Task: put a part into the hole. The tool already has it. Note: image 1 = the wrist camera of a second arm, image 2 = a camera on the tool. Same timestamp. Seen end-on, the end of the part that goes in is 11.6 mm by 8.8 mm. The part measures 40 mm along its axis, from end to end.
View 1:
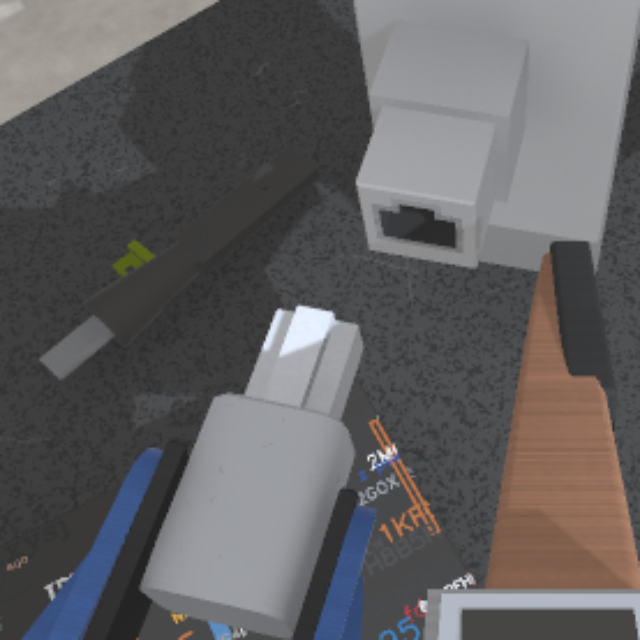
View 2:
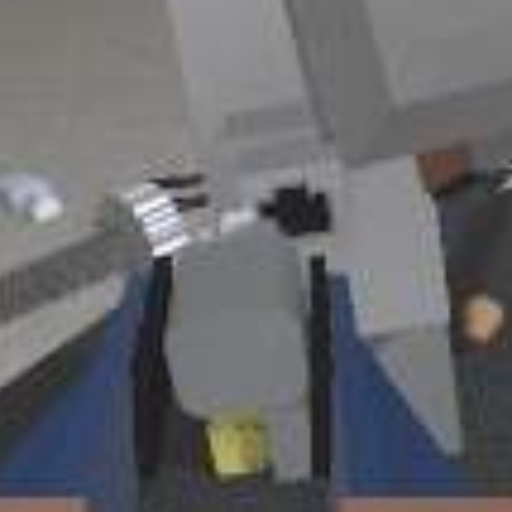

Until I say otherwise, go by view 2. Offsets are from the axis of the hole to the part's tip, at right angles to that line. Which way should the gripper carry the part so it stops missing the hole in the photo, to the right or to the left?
It should carry it to the right.
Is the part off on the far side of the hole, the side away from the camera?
No
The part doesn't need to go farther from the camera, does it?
Yes, it does.
